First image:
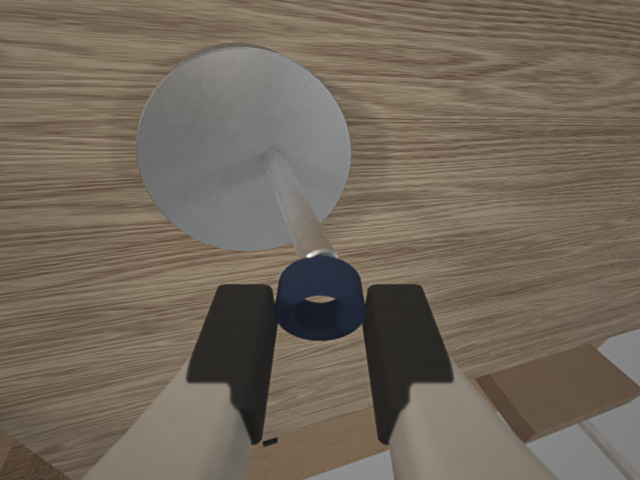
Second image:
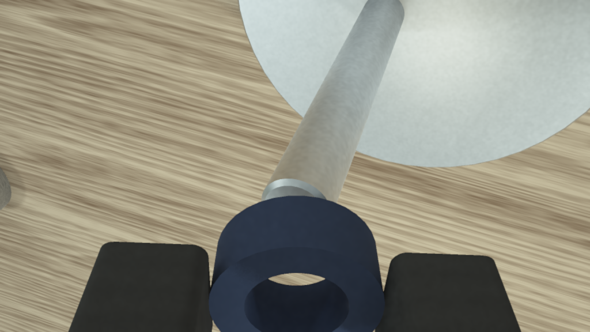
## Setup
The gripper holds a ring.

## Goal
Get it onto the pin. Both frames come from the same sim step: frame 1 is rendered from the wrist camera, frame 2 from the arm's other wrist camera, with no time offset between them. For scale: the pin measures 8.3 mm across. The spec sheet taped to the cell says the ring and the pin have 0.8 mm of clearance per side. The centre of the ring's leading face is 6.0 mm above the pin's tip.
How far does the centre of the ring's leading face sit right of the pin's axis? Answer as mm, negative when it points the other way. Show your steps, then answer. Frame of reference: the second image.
Leading end at (296, 253), pin at (294, 211)
Gap along the axis ≈ 6.0 mm
Pushed straight on, it lands at (311, 216)
Its miss has a component of 18.3 px right
Scale that way ≈ 8.89 px/mm
Offset = 18.3 / 8.89 = 2.1 mm
So: 2.1

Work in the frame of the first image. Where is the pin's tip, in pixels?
(321, 265)

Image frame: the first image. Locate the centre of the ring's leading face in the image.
(320, 286)

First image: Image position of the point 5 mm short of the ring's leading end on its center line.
(320, 305)

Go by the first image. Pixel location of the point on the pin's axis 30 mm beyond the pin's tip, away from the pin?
(383, 406)

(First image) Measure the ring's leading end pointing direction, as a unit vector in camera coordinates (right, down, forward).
[0.00, -0.61, 0.80]

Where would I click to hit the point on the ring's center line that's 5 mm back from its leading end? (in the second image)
(296, 291)

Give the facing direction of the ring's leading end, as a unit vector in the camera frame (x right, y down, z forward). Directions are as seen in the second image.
[0.00, -0.61, 0.80]

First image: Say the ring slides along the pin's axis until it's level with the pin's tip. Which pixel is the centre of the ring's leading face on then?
(312, 266)

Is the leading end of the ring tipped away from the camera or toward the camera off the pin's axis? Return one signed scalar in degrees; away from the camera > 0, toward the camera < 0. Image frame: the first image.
5

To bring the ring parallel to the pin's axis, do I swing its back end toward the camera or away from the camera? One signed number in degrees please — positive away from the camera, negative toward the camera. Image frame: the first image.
5
